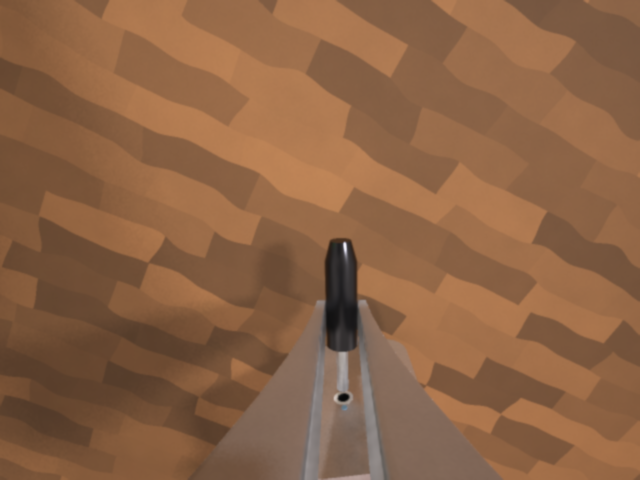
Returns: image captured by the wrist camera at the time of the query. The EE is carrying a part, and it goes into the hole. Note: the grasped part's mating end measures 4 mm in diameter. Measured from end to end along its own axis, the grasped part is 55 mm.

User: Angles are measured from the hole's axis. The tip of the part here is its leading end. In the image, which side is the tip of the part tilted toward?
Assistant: Left

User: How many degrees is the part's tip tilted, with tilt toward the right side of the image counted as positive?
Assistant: -6.6°

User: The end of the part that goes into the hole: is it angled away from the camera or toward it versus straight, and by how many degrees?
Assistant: Toward the camera, 5.9°

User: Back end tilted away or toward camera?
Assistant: away

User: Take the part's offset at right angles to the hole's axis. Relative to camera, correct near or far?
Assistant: Near
